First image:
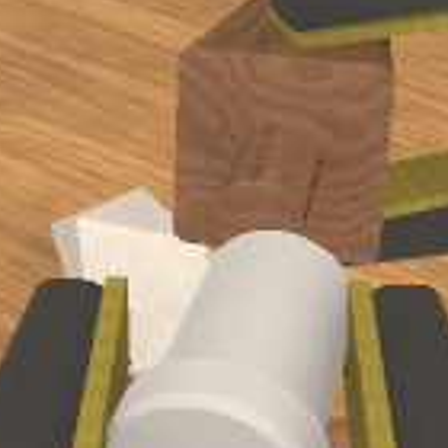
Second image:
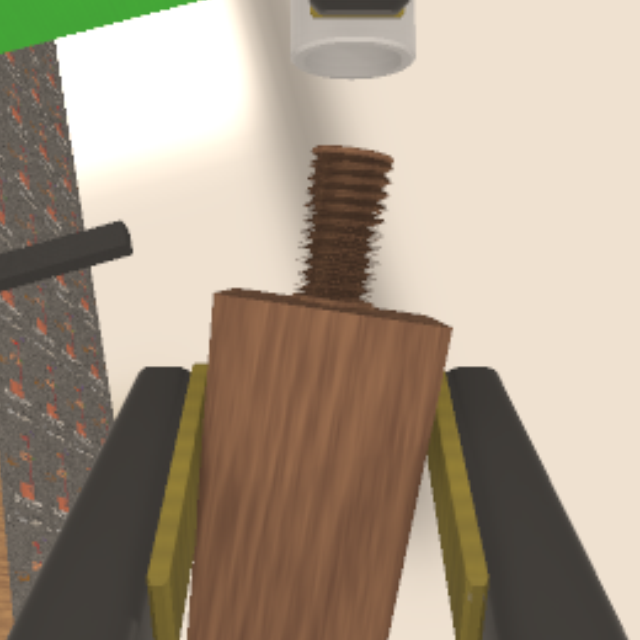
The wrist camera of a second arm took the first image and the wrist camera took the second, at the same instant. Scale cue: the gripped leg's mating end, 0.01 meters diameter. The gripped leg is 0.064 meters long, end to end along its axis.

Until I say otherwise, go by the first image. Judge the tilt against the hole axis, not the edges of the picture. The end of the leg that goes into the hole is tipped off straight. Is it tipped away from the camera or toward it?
toward

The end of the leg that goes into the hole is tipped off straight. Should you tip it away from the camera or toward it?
away

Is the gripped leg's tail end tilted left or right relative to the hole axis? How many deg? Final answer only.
Left, 2 deg

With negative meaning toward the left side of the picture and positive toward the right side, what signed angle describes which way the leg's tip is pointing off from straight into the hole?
+2°

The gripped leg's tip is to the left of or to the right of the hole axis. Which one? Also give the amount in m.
Left, 0.0048 m

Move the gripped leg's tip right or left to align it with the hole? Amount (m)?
Right, 0.0048 m
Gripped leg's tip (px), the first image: [254, 225]
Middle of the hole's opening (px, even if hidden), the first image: [281, 293]
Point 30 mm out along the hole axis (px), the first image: [340, 136]
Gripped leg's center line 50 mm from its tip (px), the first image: [311, 71]
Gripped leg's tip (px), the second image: [353, 152]
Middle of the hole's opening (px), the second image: [352, 61]
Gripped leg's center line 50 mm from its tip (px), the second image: [290, 596]
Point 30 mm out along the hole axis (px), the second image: [354, 330]
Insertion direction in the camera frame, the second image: [0.00, -0.98, 0.19]
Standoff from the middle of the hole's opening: 0.0095 m
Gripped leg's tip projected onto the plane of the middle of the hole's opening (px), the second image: [352, 75]
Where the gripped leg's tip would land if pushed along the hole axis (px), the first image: [229, 282]

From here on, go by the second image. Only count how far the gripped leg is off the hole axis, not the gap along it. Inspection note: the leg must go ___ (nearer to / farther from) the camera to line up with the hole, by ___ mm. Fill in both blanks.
Nearer to, 5.0 mm

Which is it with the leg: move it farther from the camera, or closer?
Move it closer to the camera, 5.0 mm.
